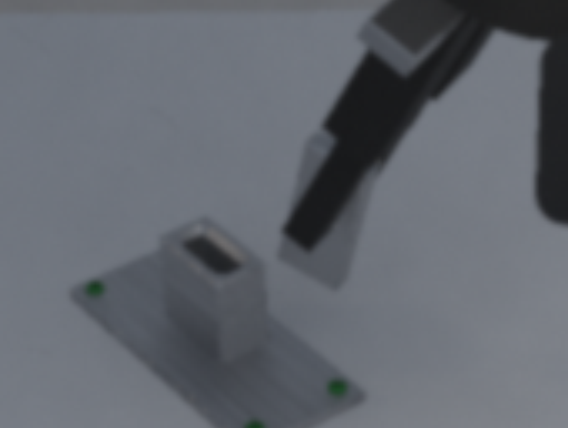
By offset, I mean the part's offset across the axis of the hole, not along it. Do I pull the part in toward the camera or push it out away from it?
Push it out away from the camera, 14.2 mm.
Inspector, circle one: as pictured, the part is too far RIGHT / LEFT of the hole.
Right
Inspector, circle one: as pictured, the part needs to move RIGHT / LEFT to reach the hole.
Left
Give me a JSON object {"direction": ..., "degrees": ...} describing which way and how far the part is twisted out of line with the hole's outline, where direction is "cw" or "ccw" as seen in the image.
{"direction": "ccw", "degrees": 23}
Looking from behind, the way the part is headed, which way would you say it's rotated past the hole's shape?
Counterclockwise.
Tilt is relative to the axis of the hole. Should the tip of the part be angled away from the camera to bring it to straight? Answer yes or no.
no
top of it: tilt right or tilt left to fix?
left
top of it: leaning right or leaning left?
right
